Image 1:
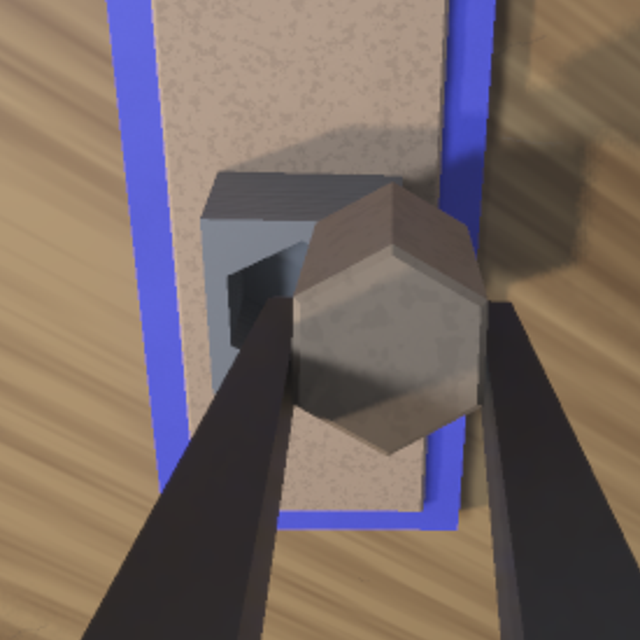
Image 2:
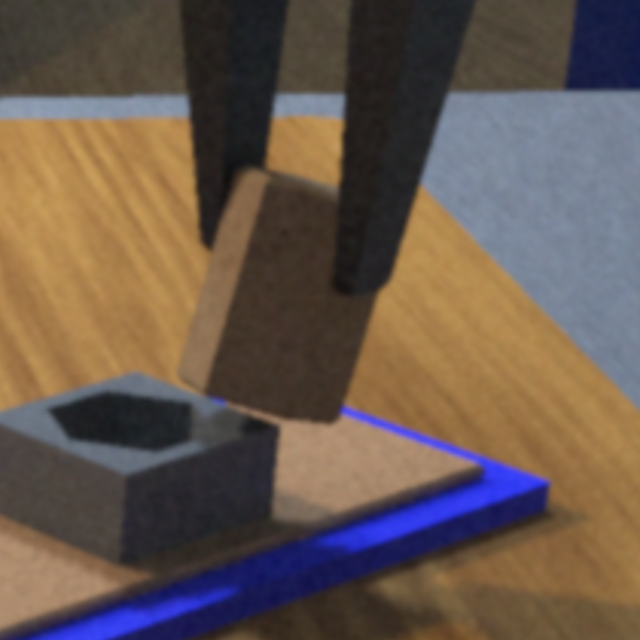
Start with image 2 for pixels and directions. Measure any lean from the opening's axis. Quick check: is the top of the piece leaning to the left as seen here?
No.
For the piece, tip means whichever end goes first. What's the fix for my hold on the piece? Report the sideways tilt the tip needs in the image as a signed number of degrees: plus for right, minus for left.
11.3°
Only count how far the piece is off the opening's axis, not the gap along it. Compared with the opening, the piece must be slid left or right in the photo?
Left
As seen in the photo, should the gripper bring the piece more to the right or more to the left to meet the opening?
It should bring it more to the left.
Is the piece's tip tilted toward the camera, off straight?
Yes.
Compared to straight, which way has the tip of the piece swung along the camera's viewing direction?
Toward the camera
